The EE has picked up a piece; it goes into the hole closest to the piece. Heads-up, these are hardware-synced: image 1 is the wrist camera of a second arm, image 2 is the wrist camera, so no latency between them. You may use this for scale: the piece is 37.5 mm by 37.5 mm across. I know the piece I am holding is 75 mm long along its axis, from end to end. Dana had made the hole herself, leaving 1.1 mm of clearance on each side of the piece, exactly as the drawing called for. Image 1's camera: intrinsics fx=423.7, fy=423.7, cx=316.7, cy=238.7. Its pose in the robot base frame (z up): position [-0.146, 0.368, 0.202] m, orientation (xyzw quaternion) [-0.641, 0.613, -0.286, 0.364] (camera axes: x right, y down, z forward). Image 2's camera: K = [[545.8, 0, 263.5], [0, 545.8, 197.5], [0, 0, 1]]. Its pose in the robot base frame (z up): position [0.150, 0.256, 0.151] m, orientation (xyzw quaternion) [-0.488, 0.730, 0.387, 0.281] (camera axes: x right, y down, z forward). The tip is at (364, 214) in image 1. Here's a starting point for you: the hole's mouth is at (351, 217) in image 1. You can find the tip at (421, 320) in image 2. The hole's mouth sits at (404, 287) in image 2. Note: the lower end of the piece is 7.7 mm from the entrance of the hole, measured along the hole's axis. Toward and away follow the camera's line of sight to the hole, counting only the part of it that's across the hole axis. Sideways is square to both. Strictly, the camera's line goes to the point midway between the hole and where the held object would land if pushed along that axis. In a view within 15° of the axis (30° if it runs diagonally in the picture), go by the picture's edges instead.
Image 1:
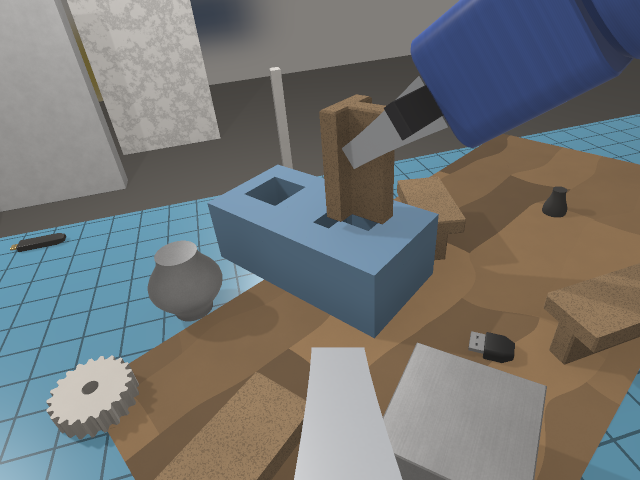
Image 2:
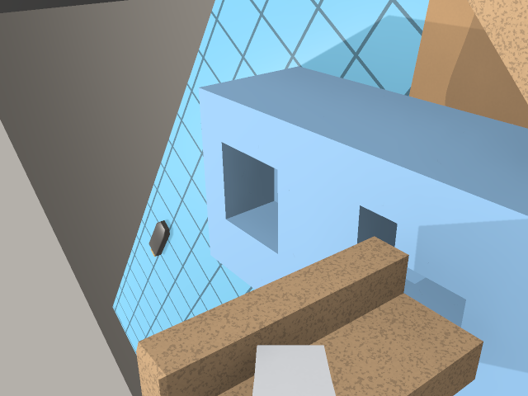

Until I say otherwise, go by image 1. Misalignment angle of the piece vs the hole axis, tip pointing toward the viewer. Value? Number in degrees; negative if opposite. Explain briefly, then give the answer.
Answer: Tip at (364, 214)
50 mm back along its center line: (363, 145)
If it were straight, that would be at (363, 146)
The difference has a component of 0.8 px away from the viewer
At about 0.63 px/mm, that's 0.8 / 0.63 = 1.3 mm
Its back end leans asin(1.3 / 50) = 1° that way, so its tip points toward the viewer
Final answer: 1
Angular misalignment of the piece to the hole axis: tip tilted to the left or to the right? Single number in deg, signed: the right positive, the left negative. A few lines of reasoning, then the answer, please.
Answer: Tip at (364, 214)
50 mm back along its center line: (363, 145)
If it were straight, that would be at (363, 146)
The difference has a component of 0.1 px to the right
At about 1.6 px/mm, that's 0.1 / 1.6 = 0.1 mm
Its back end leans asin(0.1 / 50) = 0° that way
Final answer: 0
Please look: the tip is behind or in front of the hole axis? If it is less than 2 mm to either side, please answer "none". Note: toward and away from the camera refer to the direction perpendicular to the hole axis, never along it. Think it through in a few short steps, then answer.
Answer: Image 1: tip at (364, 214), hole at (351, 217)
Image 2: tip at (421, 320), hole at (404, 287)
Let g be the gap along the axis, d the offset away from image 1's camera, and s the offset to the right in image 1
s ≈ 9.6 mm
In image 1 it looks 2.2 mm out along the axis: 0.84 g + 0.53 d - 0.01 s = 2.2
In image 2 it looks 10.0 mm across the axis (down is positive): -0.97 d + 0.25 s = 10.0
Solving: g = 7.7 mm, d = -7.8 mm
Final answer: in front
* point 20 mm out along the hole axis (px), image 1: (350, 193)
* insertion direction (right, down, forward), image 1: [0.08, 0.82, 0.57]
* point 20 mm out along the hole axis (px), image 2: (358, 314)
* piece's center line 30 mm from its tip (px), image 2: (344, 367)
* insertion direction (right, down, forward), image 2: [0.79, -0.29, 0.54]
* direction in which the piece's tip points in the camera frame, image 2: [0.80, -0.27, 0.54]
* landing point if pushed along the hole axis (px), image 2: (438, 309)
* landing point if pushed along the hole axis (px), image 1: (365, 223)
